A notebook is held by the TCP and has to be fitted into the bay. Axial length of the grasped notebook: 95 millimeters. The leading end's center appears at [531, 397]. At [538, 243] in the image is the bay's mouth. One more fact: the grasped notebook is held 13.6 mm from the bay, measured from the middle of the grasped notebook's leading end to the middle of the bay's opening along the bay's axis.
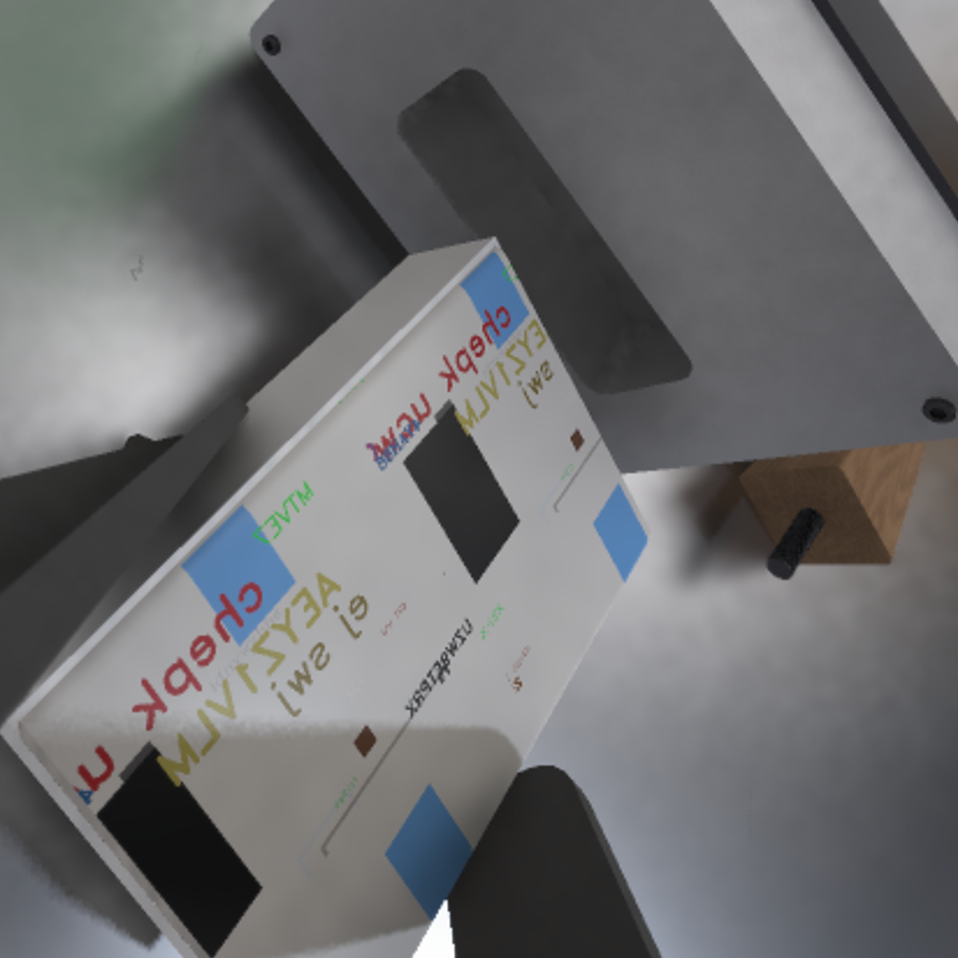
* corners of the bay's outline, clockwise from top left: [388, 121], [473, 59], [702, 375], [594, 398]
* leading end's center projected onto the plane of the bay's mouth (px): [564, 352]
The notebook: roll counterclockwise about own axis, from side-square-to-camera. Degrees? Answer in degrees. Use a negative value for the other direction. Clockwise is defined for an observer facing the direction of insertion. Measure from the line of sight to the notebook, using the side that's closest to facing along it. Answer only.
-36.0
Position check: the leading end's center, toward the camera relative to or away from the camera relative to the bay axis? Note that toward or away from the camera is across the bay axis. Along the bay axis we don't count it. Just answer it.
away
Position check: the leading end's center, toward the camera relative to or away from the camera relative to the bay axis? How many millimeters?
away, 19.2 mm
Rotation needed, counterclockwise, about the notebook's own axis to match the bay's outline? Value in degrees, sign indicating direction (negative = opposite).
+10.0
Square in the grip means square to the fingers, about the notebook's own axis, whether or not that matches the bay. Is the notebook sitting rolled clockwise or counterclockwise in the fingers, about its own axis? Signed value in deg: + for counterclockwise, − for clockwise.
-18.8
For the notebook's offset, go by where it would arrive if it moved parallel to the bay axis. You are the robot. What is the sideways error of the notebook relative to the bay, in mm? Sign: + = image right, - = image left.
+15.8 mm
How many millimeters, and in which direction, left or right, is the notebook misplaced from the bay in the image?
15.8 mm, right
